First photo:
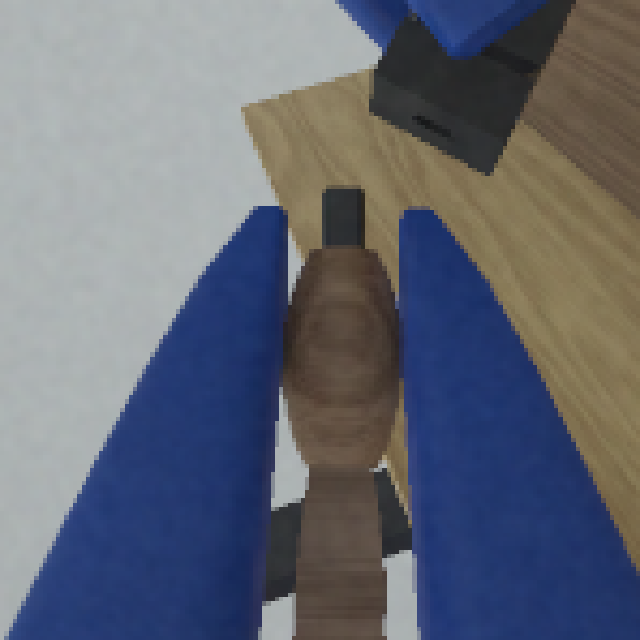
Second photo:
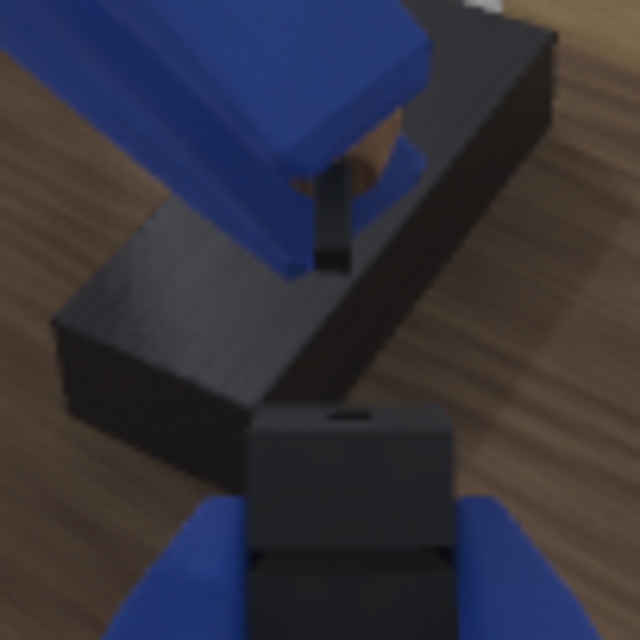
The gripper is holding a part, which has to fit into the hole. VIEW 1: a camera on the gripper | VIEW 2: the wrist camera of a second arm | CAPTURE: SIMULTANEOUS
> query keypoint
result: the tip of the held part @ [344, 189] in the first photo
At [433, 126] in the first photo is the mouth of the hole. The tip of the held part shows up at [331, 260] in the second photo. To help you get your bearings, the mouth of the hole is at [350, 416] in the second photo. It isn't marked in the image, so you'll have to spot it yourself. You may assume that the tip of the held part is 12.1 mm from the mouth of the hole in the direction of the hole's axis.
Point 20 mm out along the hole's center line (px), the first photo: [353, 277]
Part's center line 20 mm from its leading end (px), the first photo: [342, 375]
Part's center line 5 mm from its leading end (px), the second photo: [332, 201]
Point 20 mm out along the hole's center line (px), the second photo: [349, 157]
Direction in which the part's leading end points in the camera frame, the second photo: [0.00, 0.81, -0.59]
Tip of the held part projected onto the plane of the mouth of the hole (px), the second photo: [331, 425]
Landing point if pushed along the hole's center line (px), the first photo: [392, 101]

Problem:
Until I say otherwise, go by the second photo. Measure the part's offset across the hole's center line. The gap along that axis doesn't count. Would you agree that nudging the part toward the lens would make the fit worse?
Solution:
Yes

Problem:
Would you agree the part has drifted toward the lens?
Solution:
Yes

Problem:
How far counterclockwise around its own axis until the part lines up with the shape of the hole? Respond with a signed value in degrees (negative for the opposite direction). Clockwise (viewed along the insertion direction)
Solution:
0

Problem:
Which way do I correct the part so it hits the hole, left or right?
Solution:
right

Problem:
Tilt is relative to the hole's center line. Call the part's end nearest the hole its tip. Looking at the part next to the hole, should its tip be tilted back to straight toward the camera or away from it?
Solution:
Its tip should be tilted back away from the camera.

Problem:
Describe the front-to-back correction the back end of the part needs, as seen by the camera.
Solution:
Leaning toward the camera
